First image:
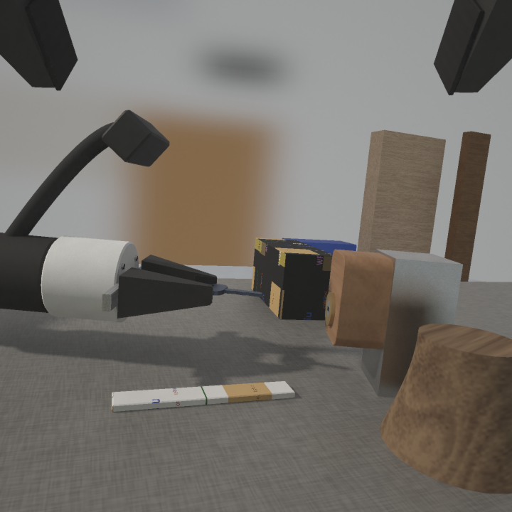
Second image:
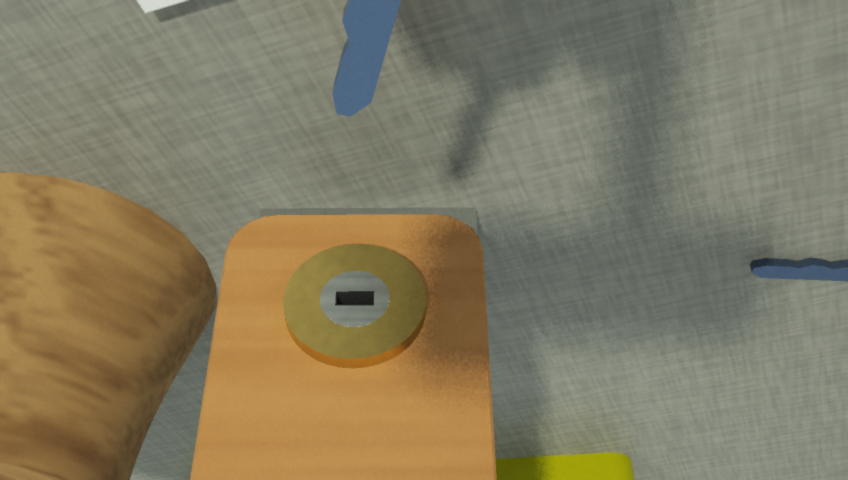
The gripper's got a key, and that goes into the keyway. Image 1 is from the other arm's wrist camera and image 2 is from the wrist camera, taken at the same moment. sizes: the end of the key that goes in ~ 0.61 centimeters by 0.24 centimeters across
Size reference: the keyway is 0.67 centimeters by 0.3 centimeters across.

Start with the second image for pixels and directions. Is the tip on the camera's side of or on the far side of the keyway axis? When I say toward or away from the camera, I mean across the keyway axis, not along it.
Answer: camera's side

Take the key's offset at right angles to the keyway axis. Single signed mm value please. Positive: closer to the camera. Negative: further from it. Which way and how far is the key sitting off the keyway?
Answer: 6.0

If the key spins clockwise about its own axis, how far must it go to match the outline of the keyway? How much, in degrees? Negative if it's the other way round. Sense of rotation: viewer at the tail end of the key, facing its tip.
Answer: -1.6

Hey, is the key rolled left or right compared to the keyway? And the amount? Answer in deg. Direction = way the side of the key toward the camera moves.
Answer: left, 1.6°

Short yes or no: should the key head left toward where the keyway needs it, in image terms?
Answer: Yes

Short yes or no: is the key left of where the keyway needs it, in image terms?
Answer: No
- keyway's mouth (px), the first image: x=328, y=308
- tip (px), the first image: x=262, y=294
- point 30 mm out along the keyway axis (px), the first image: x=287, y=305
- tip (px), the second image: x=344, y=109
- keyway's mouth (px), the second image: x=354, y=298
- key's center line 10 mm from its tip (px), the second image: x=359, y=49
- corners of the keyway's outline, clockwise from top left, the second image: x=335, y=291, x=374, y=291, x=373, y=305, x=335, y=305
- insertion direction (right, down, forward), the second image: [0.00, 0.64, 0.77]
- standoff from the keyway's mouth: 49.7 mm
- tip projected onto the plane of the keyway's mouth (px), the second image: x=362, y=326
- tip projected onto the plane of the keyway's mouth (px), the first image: x=328, y=300
